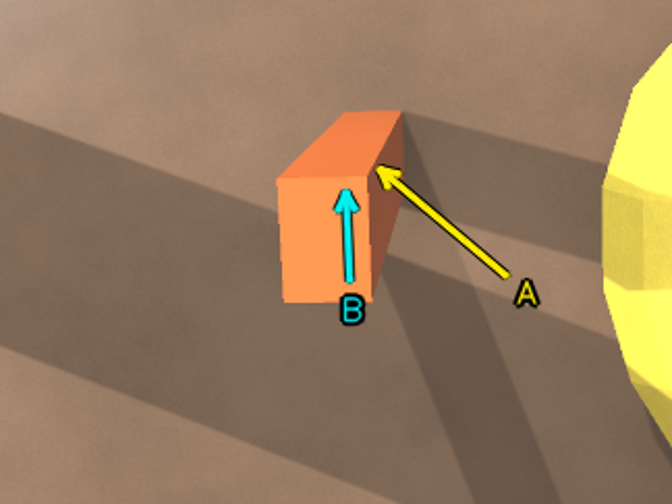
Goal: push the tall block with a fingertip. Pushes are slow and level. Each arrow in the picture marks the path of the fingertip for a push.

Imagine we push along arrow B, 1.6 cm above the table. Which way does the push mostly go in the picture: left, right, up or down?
up

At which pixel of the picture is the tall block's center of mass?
(355, 186)

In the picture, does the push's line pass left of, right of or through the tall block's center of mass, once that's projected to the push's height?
Left of it

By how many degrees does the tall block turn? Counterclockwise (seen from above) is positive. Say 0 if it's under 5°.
-8
